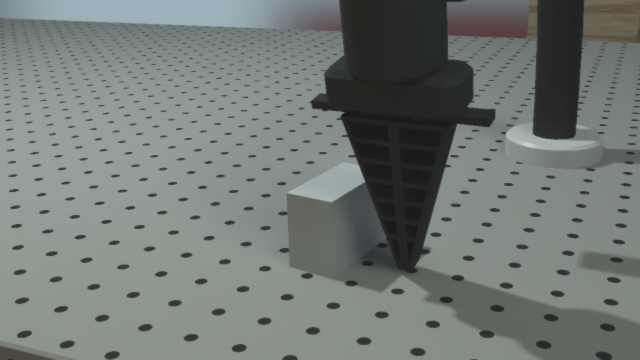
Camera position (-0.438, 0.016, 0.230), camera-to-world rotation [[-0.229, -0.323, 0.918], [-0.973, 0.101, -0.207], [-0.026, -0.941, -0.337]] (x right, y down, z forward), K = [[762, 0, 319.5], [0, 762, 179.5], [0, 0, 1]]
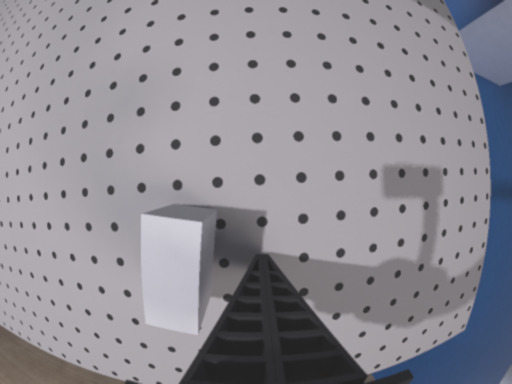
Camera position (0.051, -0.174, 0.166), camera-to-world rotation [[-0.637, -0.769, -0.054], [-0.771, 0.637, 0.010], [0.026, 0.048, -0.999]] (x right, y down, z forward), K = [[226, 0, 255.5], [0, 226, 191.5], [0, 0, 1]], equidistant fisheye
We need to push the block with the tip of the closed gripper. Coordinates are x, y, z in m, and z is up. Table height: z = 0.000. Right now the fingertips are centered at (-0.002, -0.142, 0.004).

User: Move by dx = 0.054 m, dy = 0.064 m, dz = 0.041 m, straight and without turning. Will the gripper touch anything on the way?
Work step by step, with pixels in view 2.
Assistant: Path of the gripper's tip: (261, 262) to (132, 278)
Height above the table: 0.004 m to 0.046 m
After 0.027 m, a finger hits the block at (197, 288).
Answer: Yes.
